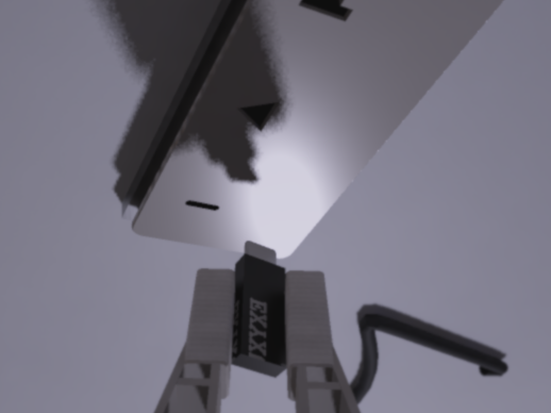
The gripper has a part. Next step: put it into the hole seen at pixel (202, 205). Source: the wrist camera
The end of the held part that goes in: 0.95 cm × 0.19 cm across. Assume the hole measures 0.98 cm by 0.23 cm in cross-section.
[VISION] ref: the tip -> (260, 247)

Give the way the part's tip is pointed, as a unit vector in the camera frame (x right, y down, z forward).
[0.04, -0.70, 0.71]
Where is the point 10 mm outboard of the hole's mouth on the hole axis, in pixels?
(205, 235)
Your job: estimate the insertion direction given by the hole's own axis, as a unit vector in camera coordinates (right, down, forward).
[-0.12, -0.74, 0.66]
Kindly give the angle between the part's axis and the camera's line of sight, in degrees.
51
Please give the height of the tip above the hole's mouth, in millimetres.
11.5
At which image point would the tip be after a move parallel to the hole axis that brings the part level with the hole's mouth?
(254, 213)
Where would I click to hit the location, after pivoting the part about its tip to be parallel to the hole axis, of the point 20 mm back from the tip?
(272, 313)
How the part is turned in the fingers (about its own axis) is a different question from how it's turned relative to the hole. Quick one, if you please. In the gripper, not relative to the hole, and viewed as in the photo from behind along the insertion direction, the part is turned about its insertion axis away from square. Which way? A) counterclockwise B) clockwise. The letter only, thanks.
B
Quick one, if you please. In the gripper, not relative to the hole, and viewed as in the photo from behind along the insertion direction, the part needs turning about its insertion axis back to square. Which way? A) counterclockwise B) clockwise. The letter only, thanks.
A
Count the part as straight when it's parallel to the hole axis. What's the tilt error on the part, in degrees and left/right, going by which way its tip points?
9° right
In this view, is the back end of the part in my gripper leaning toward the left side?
Yes
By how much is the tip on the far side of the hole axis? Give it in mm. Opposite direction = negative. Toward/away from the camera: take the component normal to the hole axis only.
+6.9
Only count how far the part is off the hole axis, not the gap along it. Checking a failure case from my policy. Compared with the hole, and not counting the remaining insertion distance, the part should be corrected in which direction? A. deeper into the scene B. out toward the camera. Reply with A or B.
B
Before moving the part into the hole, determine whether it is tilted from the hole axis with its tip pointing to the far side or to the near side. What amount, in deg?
5° to the far side
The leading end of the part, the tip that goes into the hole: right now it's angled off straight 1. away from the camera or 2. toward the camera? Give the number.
1
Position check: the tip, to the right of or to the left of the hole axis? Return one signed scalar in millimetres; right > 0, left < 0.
+13.8
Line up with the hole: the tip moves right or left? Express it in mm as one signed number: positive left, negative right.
+13.8
